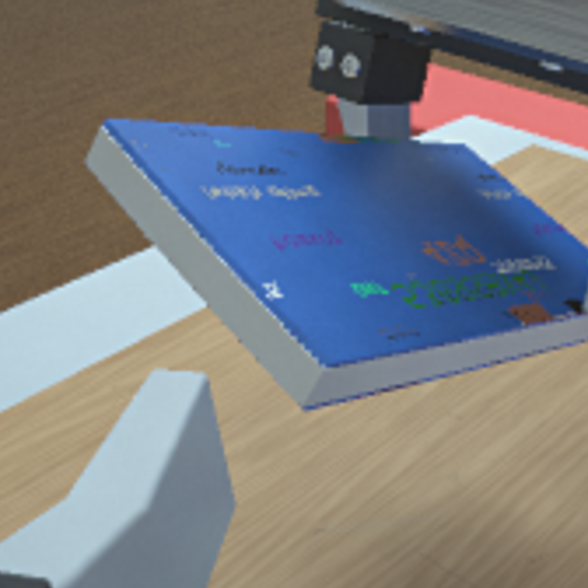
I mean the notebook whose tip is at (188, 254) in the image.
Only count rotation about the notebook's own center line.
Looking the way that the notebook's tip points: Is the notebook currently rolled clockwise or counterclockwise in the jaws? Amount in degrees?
Counterclockwise, 19 degrees

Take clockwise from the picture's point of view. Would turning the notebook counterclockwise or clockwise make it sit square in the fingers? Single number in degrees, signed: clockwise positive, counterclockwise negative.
-19

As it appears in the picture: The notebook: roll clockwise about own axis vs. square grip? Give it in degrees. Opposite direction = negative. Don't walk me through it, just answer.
+19

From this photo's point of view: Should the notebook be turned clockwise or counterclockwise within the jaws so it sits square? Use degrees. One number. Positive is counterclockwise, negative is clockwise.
+19
